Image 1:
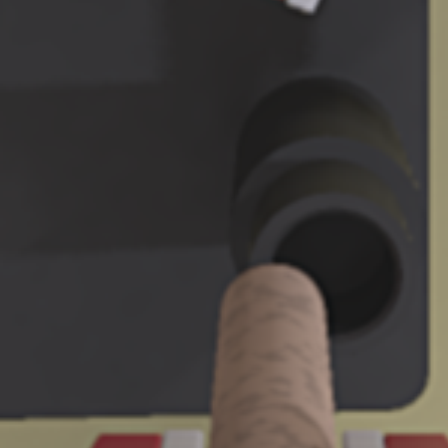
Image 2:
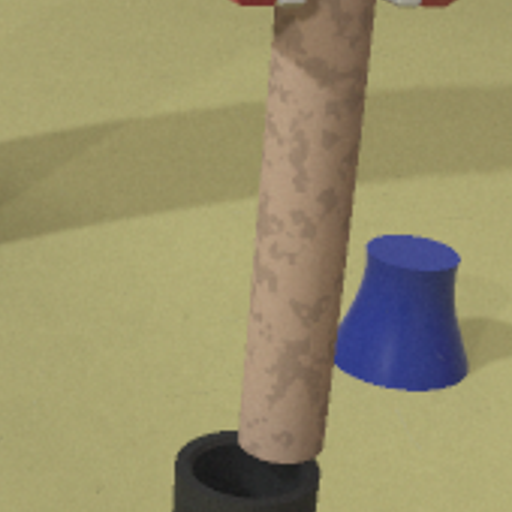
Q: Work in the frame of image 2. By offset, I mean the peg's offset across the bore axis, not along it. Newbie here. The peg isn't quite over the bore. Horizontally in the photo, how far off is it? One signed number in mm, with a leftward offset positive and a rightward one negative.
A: -3.0 mm

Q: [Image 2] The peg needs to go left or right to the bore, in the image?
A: Left

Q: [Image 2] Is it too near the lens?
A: No
